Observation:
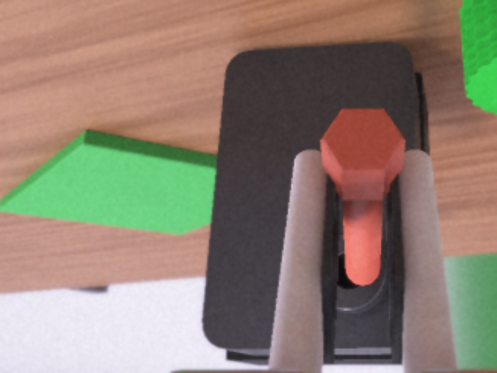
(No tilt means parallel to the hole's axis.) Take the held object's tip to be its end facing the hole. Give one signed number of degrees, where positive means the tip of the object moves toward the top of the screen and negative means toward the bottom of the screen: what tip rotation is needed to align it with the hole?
11
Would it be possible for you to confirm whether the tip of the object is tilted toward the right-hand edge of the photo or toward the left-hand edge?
It is tilted toward the left-hand edge.
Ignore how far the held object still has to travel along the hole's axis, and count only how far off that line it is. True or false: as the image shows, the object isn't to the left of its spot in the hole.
True
